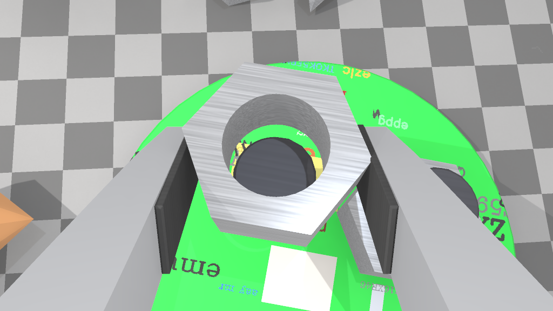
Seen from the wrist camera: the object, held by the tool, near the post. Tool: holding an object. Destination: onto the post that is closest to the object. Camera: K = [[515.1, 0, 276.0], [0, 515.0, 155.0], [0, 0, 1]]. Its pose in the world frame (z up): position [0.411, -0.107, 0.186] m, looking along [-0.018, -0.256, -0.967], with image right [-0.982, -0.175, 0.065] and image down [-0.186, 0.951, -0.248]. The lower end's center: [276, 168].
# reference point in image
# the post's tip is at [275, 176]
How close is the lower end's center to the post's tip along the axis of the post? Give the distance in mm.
Hard to tell from nearly end-on: roughly 0 to 16 mm. A side view would settle it.
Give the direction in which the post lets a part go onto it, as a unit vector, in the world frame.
[0.00, 0.00, -1.00]
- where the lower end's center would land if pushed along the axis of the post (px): [274, 173]
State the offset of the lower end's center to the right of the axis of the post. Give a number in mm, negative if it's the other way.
-0.1
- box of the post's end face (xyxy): [235, 138, 314, 215]
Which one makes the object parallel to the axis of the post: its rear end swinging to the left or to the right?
right
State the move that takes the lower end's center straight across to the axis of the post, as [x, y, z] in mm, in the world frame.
[-0.2, 0.9, 0.0]
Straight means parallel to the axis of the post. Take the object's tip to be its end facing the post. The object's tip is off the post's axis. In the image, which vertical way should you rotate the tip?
Up
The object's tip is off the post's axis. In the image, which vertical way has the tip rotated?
Down
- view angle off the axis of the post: 13°
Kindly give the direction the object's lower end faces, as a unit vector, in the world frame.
[-0.07, 0.04, -1.00]
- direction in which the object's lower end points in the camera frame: [0.00, 0.30, 0.95]
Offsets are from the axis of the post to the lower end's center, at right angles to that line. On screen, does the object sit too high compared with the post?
Yes
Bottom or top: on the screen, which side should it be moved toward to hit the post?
bottom
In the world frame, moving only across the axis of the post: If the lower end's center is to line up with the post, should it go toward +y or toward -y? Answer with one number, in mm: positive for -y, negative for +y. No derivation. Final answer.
-0.9
